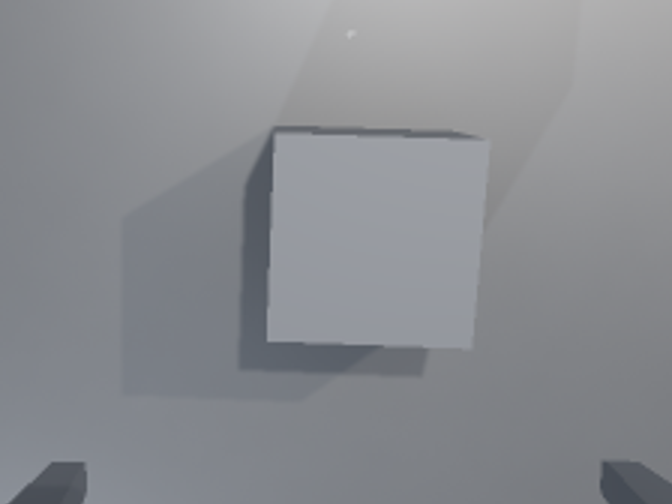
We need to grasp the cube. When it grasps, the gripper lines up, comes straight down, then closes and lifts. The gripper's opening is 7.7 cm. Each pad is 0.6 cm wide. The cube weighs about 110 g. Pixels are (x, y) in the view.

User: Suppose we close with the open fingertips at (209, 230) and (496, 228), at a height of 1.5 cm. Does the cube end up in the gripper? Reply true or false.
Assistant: true
